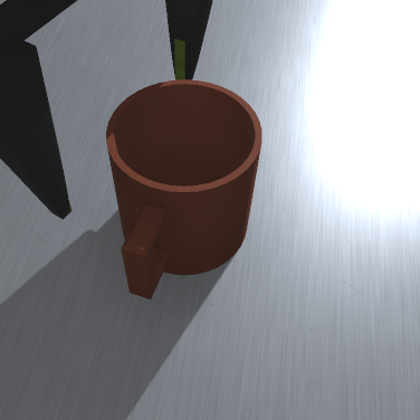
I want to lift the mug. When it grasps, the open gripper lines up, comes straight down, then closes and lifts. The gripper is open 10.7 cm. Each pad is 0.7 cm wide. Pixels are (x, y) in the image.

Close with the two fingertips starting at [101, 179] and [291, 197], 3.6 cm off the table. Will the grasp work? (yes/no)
yes
